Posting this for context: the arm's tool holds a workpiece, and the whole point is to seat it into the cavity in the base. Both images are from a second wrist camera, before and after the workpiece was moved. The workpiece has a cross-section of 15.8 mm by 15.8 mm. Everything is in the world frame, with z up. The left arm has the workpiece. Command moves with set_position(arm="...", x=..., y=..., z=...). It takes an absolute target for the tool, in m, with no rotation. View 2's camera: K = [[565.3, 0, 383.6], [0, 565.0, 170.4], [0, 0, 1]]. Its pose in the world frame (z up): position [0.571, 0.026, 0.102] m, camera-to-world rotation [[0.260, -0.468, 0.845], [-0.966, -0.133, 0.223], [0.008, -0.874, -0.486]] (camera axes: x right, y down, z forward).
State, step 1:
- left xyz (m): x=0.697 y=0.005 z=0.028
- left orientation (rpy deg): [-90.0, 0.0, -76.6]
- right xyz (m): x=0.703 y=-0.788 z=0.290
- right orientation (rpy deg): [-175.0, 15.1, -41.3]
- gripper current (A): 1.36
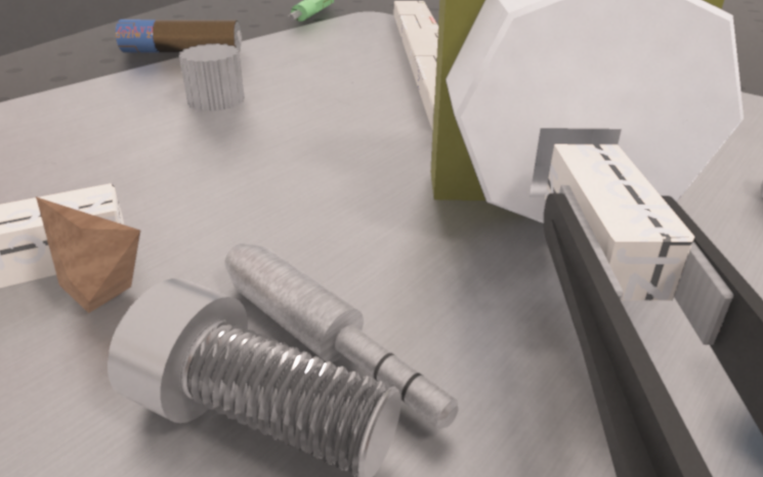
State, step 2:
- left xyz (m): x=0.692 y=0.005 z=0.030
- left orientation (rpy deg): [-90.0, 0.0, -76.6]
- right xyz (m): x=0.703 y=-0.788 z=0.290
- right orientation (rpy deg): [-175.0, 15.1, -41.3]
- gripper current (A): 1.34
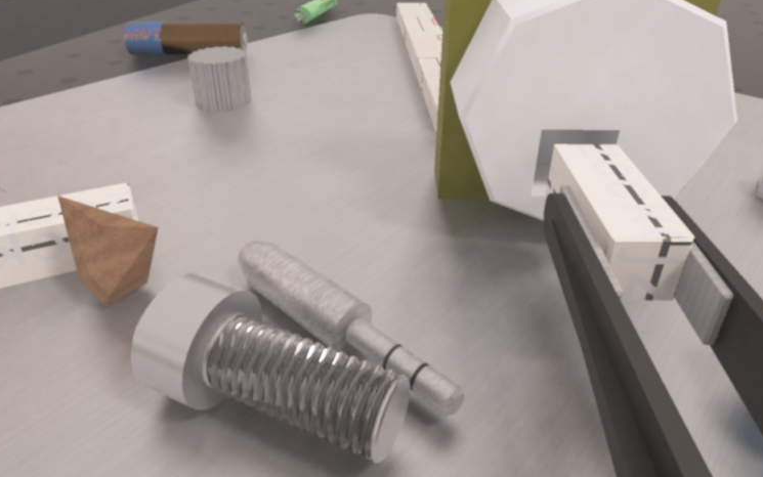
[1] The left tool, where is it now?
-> x=0.692 y=0.005 z=0.030
